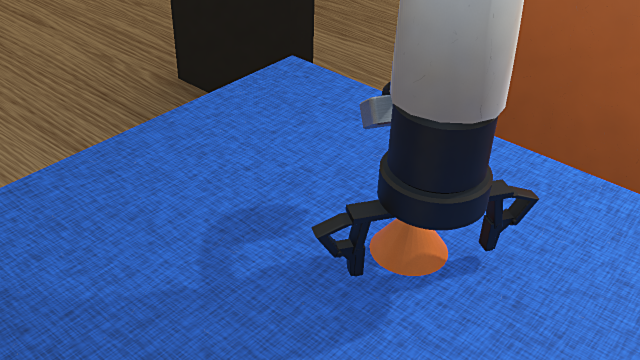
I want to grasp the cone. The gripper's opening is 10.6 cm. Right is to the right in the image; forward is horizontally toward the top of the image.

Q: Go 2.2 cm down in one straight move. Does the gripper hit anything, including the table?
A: Yes.
